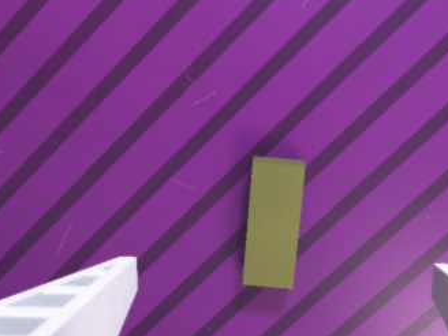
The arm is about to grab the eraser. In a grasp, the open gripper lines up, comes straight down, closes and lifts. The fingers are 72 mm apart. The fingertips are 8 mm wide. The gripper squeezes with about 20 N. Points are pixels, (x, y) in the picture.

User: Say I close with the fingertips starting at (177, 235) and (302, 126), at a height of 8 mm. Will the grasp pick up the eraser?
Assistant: No
